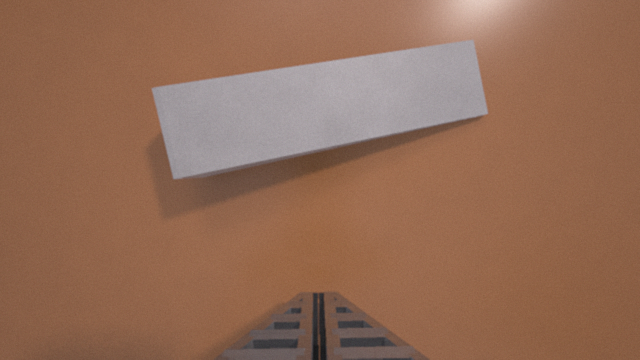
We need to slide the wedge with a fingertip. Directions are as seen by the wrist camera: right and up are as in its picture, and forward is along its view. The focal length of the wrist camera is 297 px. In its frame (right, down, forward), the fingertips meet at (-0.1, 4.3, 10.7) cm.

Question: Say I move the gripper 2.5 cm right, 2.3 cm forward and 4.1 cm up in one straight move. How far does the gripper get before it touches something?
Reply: About 3.0 cm
